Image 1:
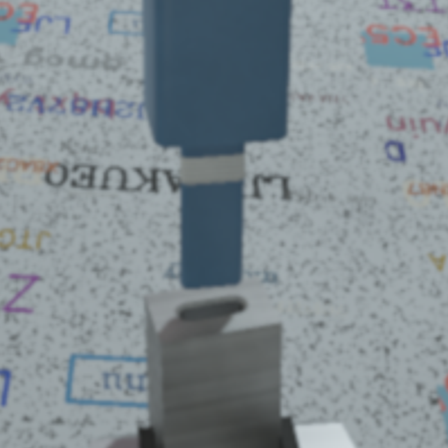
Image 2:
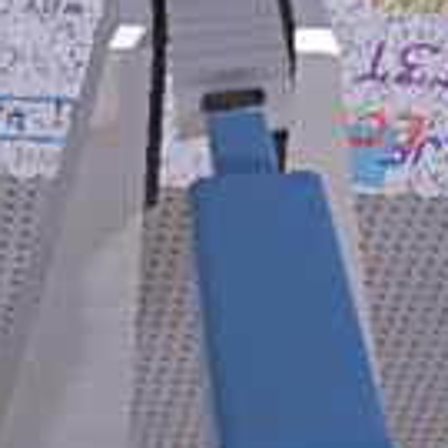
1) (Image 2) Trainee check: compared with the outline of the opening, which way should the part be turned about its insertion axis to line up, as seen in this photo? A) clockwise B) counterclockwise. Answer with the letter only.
B
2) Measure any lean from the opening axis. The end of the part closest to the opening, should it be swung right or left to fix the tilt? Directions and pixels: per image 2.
It should be swung right.
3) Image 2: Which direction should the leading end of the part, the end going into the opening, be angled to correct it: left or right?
right
